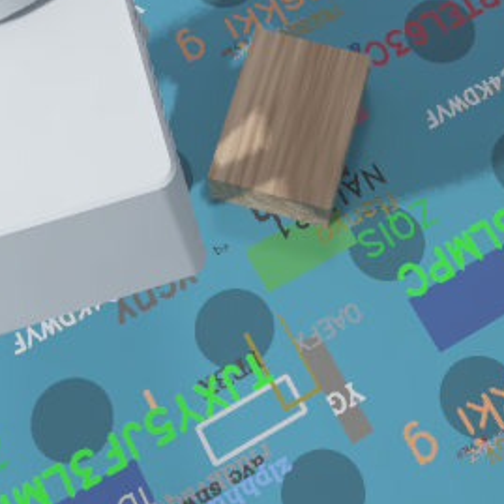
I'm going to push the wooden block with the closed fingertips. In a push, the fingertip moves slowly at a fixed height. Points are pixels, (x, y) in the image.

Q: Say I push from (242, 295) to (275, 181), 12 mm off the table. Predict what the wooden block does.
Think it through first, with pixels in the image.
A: In the image, it goes mostly up.
The center of mass is at (291, 127).
The push's line passes through the center of mass.
Pushing up, through the center of mass, slides it with almost no turn.
Answer: It slides along with almost no turn.
